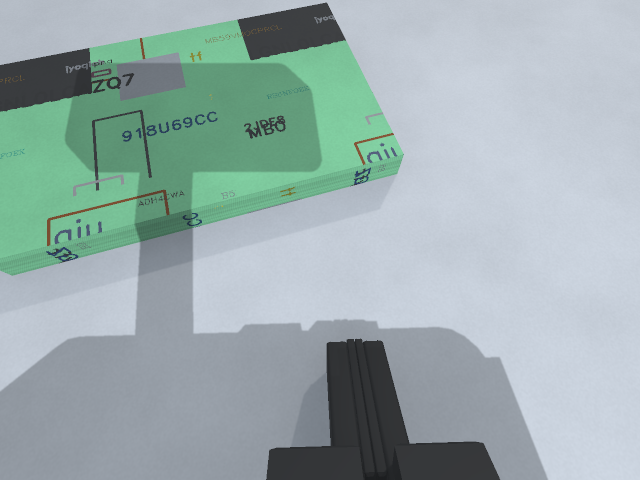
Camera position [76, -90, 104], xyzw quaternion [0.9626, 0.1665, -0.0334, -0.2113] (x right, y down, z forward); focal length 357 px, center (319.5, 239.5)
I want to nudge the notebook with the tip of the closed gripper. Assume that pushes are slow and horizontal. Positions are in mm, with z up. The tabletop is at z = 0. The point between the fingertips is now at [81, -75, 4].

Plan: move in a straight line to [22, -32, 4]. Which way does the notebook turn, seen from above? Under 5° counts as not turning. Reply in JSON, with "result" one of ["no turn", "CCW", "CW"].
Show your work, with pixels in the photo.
The push goes from [353, 352] to [224, 167].
In the photo, it goes mostly up.
The center of mass is at [193, 118].
The push's line passes through the center of mass.
Pushing up, through the center of mass, slides it with almost no turn.
Answer: {"result": "no turn"}
